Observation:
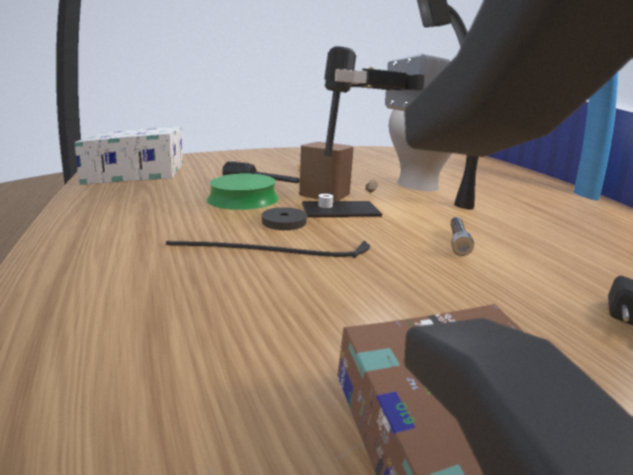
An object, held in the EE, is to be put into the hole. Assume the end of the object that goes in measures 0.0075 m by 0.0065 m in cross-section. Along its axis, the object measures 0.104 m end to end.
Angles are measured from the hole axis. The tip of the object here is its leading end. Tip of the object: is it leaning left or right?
Left.
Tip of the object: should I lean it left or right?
Right.
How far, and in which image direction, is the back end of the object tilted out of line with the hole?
4.5° to the right
